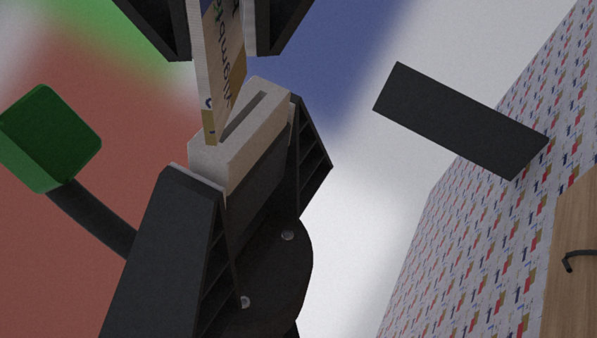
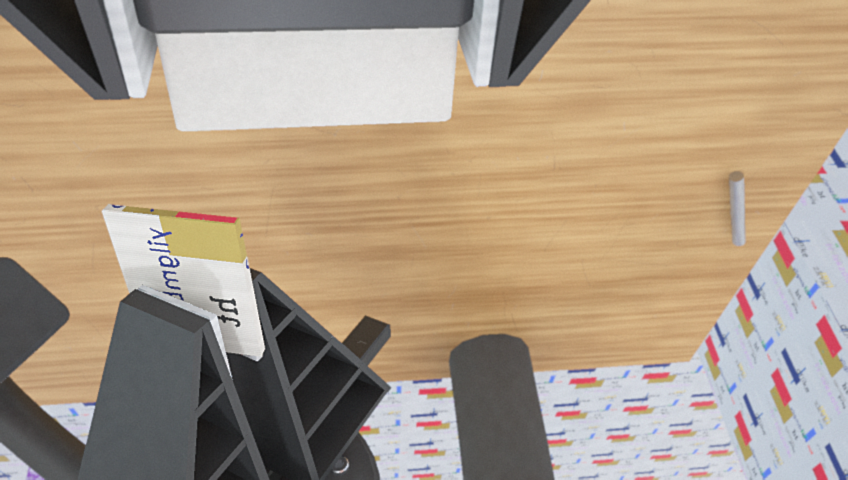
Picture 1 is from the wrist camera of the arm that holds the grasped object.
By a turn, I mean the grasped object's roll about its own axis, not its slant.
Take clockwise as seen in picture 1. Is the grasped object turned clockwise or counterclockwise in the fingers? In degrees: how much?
clockwise, 18 deg
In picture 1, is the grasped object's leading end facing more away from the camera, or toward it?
away
